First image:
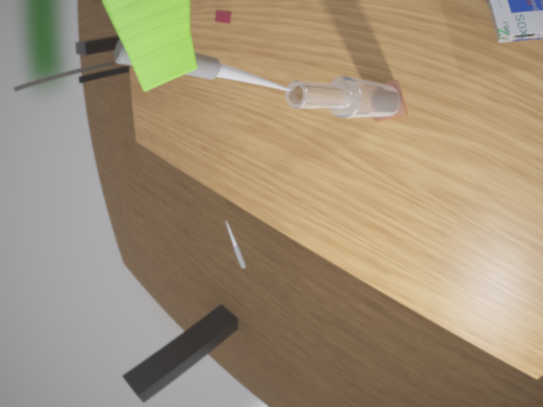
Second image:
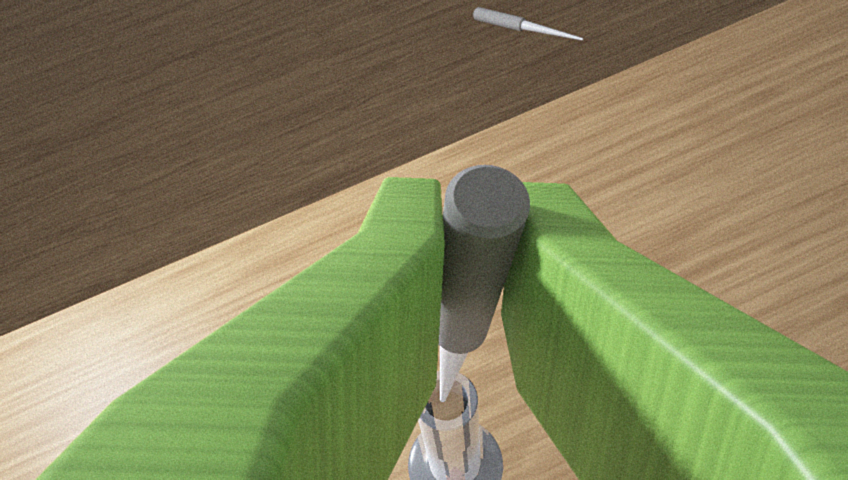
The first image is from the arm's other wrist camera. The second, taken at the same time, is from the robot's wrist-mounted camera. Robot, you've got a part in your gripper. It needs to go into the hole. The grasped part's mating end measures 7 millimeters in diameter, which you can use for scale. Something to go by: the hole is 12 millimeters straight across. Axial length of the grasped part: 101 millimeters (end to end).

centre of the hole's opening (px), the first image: (295, 94)
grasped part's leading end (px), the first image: (289, 89)
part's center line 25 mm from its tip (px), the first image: (258, 80)
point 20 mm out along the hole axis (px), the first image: (273, 94)
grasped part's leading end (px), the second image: (442, 399)
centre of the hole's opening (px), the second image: (446, 399)
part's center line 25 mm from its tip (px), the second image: (449, 371)
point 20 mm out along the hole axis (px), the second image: (441, 368)
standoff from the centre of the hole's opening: 8.8 mm
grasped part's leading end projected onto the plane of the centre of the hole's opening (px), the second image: (444, 411)
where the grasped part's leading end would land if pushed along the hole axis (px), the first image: (298, 90)
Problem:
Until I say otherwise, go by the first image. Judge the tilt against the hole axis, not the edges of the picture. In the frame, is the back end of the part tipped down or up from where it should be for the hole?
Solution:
up
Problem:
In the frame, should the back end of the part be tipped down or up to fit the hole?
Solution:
down
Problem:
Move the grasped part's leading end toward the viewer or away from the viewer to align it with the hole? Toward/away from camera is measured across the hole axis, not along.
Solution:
away
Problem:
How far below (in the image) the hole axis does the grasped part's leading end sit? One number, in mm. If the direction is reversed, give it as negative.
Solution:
-2.7
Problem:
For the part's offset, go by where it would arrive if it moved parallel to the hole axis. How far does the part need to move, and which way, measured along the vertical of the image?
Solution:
2.7 mm toward the bottom
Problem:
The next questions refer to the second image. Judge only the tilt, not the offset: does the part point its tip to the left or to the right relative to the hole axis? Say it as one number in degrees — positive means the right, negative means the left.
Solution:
-5
